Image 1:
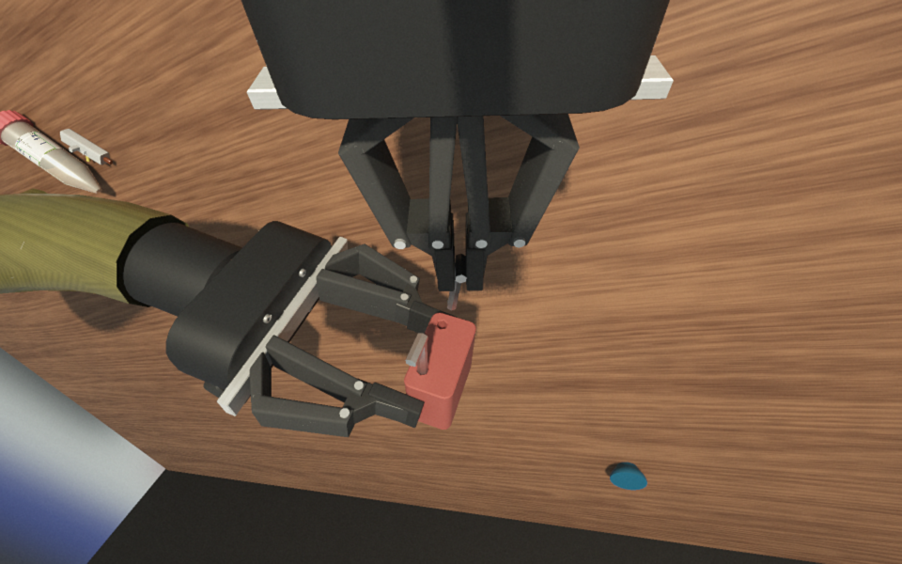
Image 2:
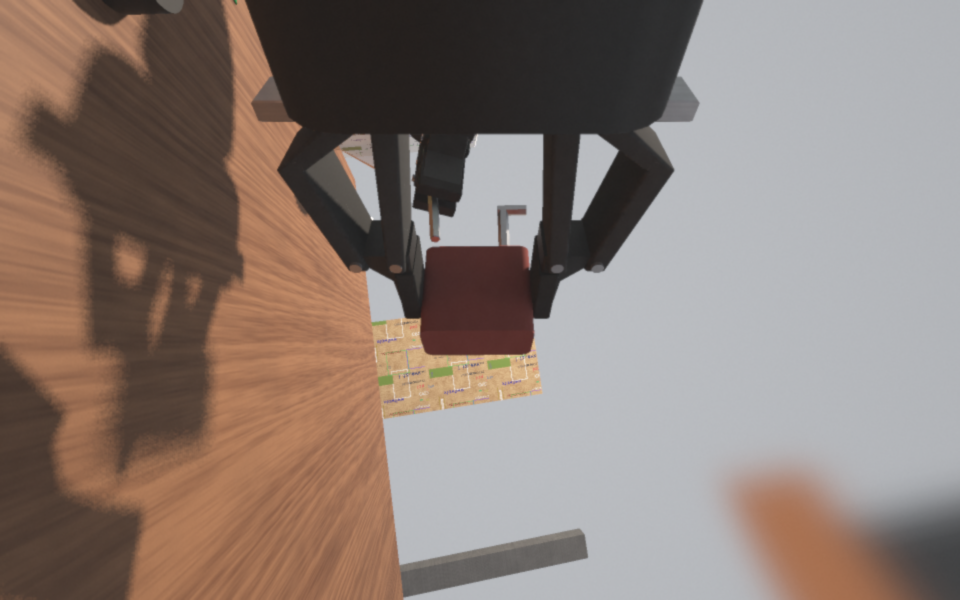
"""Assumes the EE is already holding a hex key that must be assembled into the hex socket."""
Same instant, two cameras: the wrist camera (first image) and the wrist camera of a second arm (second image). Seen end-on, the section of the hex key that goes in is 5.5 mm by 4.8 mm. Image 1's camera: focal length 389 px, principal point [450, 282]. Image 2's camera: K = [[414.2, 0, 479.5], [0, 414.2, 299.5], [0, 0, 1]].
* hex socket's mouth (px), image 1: [441, 324]
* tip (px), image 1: [451, 307]
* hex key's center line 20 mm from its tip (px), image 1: [456, 281]
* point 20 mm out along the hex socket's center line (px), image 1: [442, 302]
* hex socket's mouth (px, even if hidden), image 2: [442, 254]
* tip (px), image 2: [435, 239]
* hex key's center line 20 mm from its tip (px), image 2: [433, 211]
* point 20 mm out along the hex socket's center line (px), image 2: [444, 222]
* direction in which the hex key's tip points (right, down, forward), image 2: [0.10, 0.82, -0.57]
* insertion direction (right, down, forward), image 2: [0.00, 0.87, -0.50]
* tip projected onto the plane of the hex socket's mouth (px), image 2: [434, 259]
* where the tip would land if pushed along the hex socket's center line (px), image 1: [450, 319]

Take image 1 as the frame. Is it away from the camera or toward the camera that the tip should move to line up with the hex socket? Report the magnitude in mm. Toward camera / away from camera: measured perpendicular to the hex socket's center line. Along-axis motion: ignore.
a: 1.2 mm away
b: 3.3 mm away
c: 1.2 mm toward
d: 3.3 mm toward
d

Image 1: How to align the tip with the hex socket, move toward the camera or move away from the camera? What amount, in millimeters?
3.3 mm toward

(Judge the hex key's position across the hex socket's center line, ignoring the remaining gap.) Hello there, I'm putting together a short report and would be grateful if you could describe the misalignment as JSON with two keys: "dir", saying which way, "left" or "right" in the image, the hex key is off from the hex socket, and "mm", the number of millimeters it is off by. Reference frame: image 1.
{"dir": "right", "mm": 4.9}

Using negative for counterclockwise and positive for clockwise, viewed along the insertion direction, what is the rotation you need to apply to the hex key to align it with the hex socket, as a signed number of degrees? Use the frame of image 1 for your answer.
+18°

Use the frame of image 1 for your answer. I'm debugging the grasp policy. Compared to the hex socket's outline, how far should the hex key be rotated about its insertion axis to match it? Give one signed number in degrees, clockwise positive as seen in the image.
18°

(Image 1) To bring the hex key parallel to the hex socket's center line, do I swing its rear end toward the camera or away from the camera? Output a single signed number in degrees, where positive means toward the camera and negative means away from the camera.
4

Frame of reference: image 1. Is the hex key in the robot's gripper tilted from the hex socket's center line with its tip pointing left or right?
left

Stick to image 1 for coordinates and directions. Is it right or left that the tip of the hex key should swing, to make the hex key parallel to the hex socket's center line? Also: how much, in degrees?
6° right

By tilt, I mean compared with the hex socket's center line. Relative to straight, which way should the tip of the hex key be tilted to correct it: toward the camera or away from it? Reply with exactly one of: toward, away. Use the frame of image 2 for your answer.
away

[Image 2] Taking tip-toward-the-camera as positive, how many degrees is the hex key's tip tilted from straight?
5 degrees
